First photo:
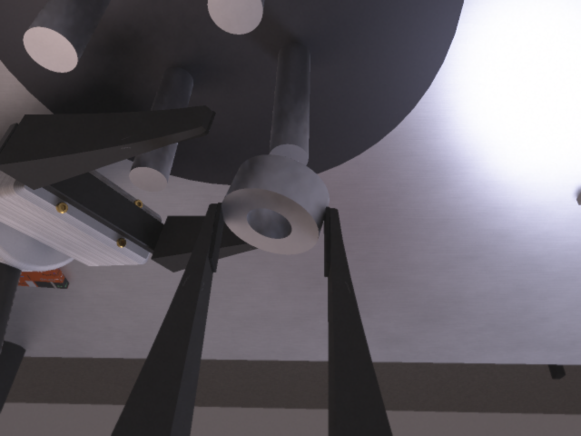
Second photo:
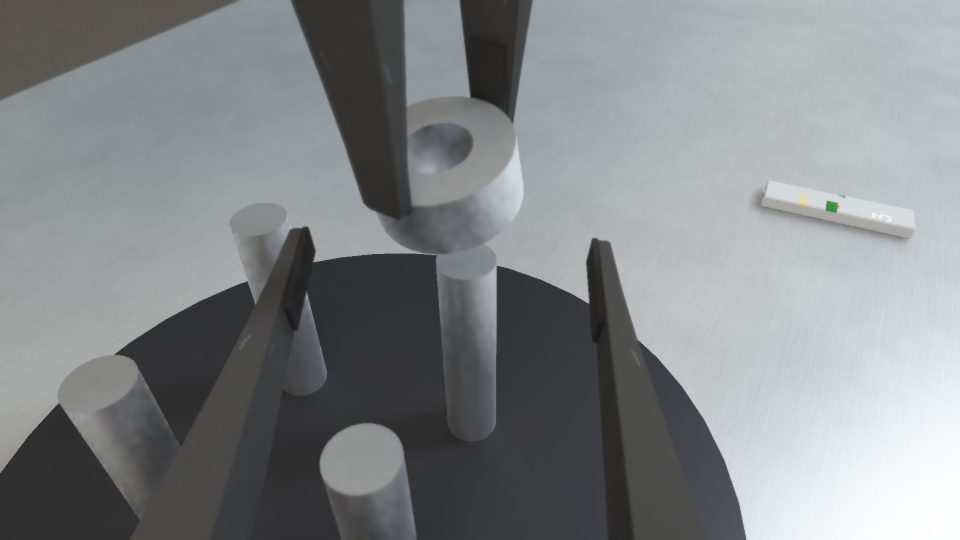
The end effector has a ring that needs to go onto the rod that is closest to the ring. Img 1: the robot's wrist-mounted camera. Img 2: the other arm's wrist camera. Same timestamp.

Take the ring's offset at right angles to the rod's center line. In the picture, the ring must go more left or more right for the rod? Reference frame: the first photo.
More right
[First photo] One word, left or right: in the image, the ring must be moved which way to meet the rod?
right
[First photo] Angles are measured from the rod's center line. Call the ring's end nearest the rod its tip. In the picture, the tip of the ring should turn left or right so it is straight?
left
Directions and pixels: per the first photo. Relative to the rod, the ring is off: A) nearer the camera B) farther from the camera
A
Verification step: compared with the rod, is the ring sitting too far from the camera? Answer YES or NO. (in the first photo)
NO
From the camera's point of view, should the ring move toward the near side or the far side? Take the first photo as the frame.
Toward the far side.
